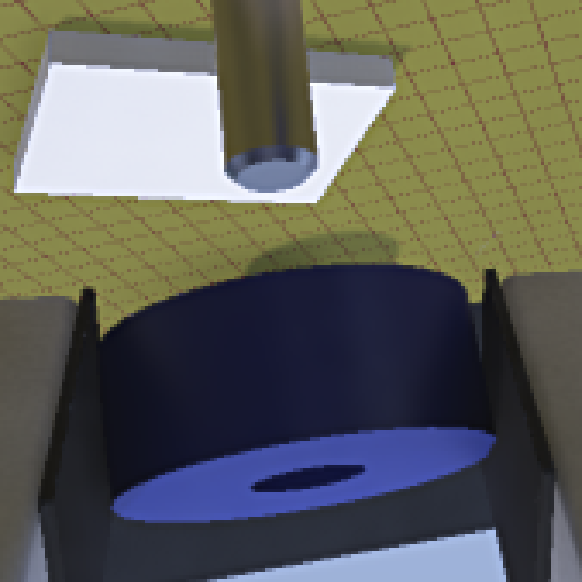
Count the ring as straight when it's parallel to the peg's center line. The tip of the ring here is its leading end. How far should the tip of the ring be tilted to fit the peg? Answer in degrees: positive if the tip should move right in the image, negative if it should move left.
+3.0°

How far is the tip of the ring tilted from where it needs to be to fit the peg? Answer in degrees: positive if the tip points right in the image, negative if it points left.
-3.0°

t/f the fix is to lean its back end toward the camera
true
